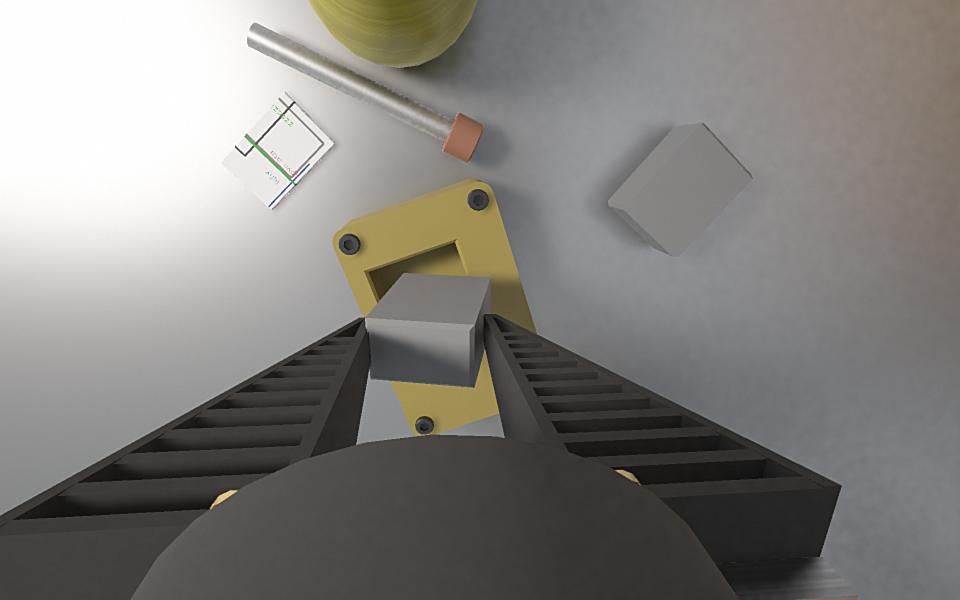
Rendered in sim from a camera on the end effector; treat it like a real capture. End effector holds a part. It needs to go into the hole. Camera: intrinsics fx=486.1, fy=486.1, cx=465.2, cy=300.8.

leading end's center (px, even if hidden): x=447, y=300
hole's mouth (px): x=422, y=286
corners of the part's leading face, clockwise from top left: x=408, y=275, x=487, y=279, x=487, y=324, x=410, y=319
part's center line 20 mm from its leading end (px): x=434, y=326
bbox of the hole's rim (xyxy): [367, 242, 474, 327]
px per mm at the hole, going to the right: 3.0
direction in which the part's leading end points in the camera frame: [0.16, -0.37, 0.91]
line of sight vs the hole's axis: 15.4 degrees
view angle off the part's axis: 24.6 degrees
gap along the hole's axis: 11.3 mm
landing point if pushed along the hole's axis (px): x=446, y=290
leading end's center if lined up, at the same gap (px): x=421, y=295
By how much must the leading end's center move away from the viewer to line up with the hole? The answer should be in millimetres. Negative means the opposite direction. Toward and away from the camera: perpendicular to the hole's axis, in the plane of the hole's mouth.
-1.8
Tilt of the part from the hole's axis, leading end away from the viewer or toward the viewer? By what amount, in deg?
toward, 4.8 degrees
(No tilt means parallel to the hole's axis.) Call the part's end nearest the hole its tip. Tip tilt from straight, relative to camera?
4.8° toward the camera.
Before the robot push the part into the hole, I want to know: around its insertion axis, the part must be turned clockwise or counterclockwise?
Counterclockwise
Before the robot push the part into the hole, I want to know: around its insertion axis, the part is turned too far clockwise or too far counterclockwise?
Too far clockwise
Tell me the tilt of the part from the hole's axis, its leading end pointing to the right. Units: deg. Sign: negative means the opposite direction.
+13.3
